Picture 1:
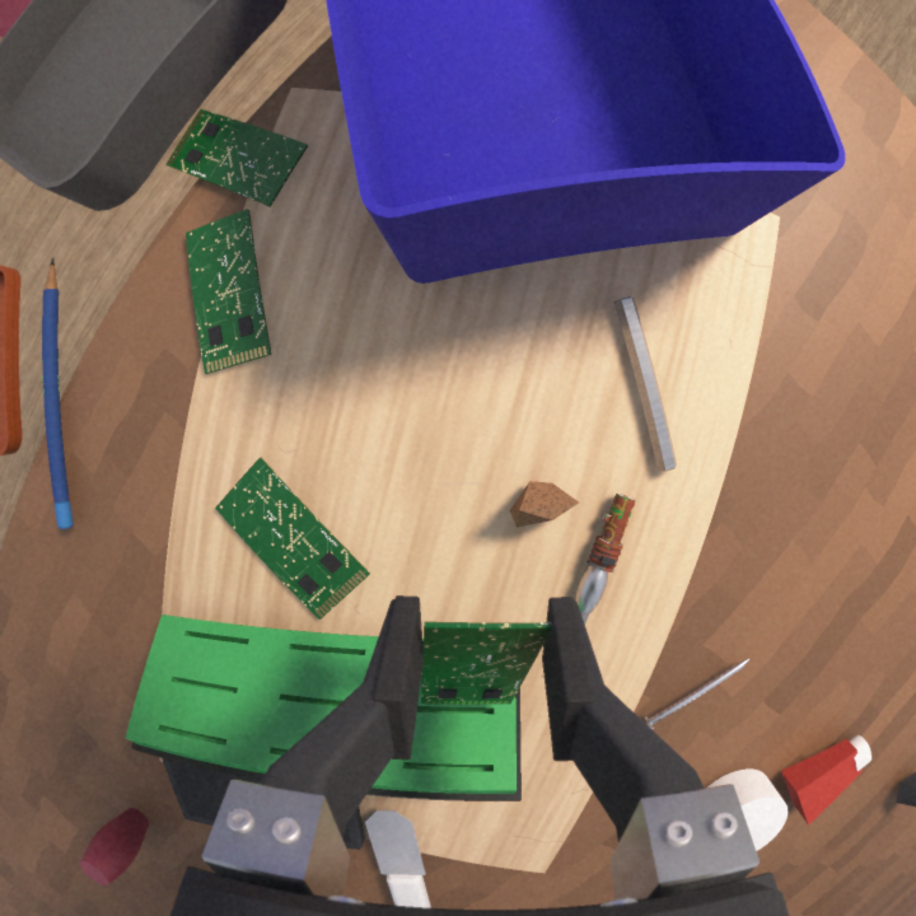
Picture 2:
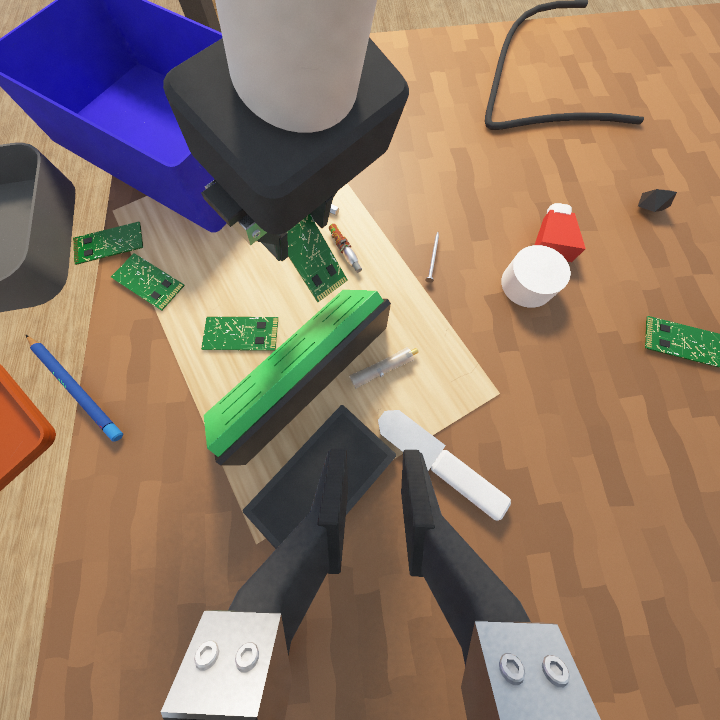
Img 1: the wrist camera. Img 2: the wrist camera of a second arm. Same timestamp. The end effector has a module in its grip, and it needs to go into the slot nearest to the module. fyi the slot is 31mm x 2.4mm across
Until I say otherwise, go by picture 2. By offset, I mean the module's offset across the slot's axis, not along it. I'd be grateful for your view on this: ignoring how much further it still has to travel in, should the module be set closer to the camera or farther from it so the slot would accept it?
closer
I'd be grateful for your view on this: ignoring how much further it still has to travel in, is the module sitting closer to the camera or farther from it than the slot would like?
farther
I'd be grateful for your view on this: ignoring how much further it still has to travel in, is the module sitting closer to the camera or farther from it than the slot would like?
farther
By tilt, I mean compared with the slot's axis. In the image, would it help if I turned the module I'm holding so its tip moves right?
Yes
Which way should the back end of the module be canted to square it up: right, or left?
It should be canted left.
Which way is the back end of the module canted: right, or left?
It's canted right.
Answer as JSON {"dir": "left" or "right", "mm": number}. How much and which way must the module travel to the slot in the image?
{"dir": "left", "mm": 5.7}
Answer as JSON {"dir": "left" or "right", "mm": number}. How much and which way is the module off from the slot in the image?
{"dir": "right", "mm": 5.7}
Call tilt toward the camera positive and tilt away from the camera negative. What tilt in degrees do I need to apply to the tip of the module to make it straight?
-2°
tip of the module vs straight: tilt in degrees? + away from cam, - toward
-2°
